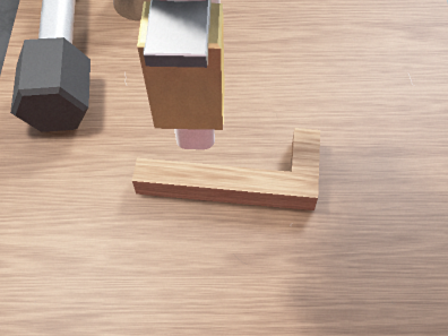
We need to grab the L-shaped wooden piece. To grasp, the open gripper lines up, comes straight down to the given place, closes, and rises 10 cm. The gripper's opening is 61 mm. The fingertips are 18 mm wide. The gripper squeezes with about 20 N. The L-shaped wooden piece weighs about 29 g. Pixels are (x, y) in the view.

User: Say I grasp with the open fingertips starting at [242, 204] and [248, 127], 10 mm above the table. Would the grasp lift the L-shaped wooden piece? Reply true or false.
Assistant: true
